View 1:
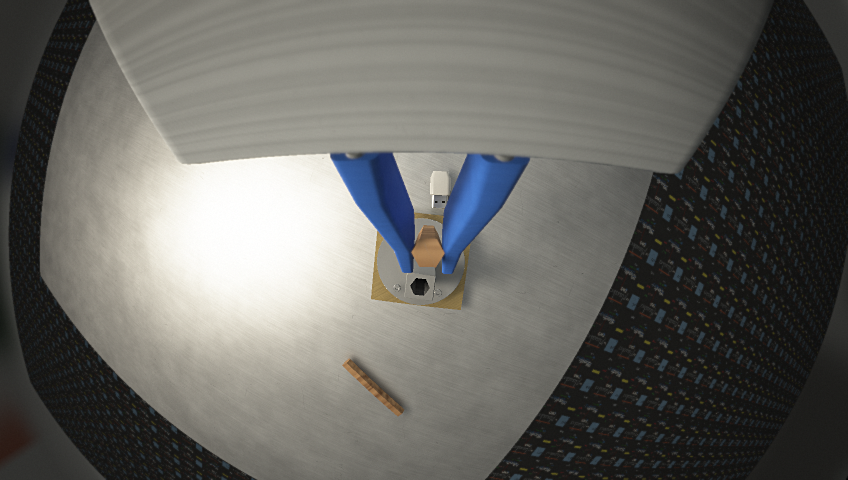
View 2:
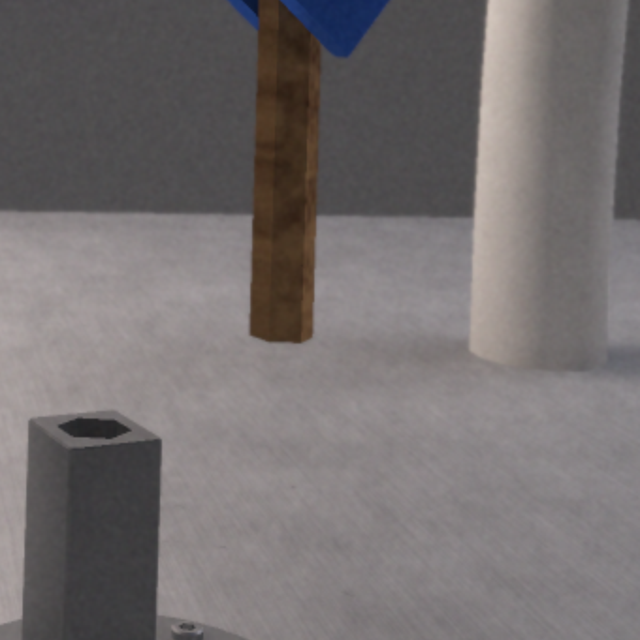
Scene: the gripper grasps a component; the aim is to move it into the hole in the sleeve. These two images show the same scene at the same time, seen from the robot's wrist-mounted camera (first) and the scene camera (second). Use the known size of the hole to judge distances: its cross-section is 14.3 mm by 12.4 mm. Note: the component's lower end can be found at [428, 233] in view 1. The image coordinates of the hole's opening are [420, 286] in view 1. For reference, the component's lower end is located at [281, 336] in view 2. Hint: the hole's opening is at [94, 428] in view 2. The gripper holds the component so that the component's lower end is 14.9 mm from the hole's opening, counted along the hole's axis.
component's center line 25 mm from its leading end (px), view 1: [428, 237]
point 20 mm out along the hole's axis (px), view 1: [419, 294]
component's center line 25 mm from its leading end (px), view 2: [284, 210]
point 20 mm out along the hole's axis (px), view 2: [97, 321]
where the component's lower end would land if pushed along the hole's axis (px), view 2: [278, 411]
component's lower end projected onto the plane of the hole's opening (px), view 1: [428, 231]
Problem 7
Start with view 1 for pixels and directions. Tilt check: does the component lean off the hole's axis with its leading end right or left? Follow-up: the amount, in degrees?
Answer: 0°
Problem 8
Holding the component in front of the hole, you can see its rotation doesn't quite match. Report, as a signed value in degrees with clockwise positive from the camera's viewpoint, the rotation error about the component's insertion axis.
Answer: -5 degrees
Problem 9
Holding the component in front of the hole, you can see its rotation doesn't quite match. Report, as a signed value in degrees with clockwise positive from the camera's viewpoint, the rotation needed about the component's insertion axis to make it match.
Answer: +5 degrees
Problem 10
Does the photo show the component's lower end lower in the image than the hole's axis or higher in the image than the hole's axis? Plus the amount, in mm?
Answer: 39 mm higher
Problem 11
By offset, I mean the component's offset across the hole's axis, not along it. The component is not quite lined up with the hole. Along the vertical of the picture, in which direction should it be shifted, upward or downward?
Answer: Downward
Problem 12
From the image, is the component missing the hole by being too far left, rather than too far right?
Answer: No
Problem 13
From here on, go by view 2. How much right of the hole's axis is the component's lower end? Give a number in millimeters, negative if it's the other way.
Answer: +35
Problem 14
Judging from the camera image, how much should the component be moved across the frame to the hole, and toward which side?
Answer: 35 mm toward the left
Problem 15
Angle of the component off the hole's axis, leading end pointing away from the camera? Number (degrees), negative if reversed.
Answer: 0
